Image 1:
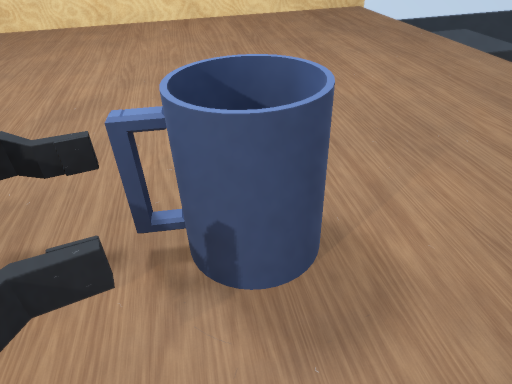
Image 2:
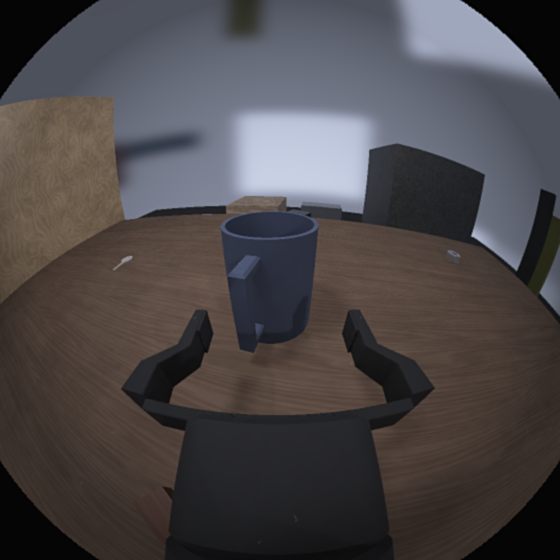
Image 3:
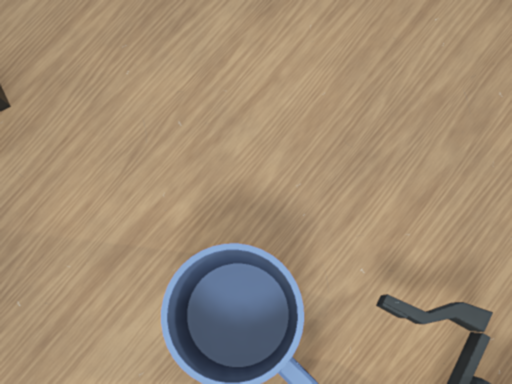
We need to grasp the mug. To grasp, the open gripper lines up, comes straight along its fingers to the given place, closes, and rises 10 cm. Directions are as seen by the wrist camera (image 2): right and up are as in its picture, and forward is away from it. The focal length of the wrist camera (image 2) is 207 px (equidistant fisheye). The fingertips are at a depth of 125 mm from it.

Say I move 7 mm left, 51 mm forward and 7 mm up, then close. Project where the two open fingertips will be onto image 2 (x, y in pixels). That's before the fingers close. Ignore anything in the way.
(221, 302) and (319, 302)

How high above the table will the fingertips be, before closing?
42 mm

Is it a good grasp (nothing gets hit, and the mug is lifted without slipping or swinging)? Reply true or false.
true
